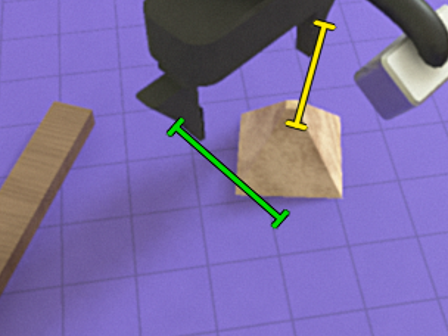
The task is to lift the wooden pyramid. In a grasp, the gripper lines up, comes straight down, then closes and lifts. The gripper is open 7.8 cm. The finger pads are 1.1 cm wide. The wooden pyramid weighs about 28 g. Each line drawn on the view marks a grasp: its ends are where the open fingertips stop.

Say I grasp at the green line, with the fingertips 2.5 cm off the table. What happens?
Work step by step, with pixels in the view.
Open fingertips: (175, 126) and (280, 219)
Way in: clear.
Between the pads: nothing. They close 2.2 cm to the side of it.
Answer: The fingers miss it, and close on air.
